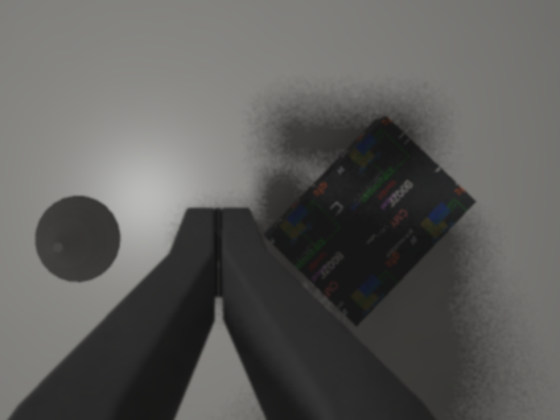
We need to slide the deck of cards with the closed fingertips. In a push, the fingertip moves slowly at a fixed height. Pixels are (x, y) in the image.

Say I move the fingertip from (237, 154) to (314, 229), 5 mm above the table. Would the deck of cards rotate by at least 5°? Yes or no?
Yes
